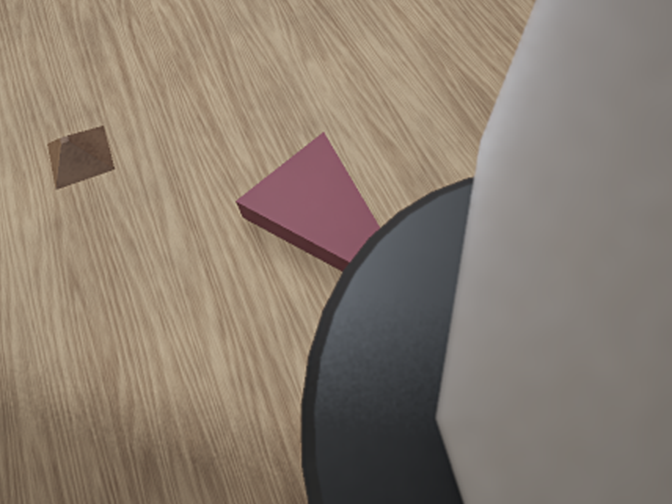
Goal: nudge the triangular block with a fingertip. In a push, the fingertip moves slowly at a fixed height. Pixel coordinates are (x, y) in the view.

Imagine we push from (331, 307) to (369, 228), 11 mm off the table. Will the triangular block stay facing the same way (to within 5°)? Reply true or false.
false
